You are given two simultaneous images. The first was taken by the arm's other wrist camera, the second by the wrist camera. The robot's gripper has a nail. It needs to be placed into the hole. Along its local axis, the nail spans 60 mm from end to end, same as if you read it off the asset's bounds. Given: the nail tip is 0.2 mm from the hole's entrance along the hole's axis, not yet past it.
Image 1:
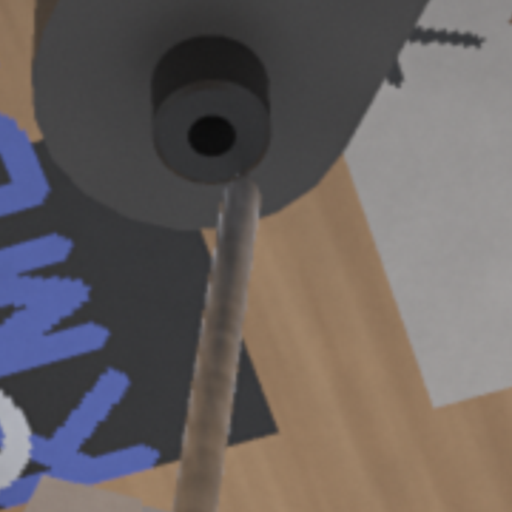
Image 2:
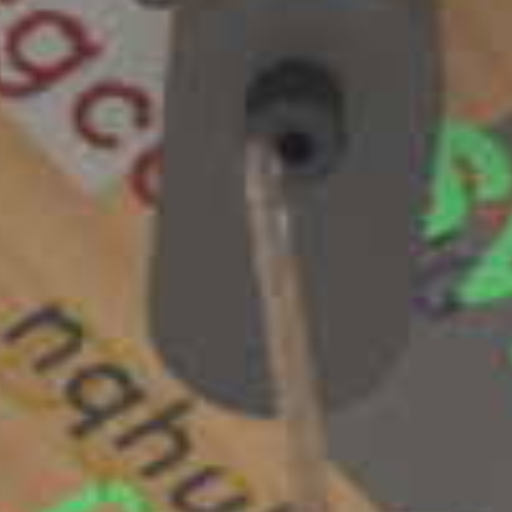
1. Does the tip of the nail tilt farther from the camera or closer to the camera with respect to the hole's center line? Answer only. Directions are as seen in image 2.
Farther
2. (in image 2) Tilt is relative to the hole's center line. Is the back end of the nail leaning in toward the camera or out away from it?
toward
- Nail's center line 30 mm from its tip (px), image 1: [199, 475]
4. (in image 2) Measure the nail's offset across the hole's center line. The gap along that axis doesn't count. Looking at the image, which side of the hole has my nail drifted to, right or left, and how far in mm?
Left, 3 mm
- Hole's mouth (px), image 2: [294, 147]
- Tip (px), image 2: [256, 131]
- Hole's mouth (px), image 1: [211, 136]
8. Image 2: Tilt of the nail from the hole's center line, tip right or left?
Left
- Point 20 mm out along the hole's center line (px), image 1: [220, 328]
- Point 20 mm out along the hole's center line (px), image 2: [289, 327]
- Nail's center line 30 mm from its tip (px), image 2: [295, 399]
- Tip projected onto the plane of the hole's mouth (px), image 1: [245, 167]
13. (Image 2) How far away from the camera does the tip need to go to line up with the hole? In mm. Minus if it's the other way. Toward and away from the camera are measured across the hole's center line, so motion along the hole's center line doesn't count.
1
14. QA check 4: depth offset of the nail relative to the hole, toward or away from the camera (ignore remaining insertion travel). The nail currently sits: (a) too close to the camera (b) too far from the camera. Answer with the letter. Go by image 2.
a
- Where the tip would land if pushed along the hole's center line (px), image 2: [256, 130]
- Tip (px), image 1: [245, 169]
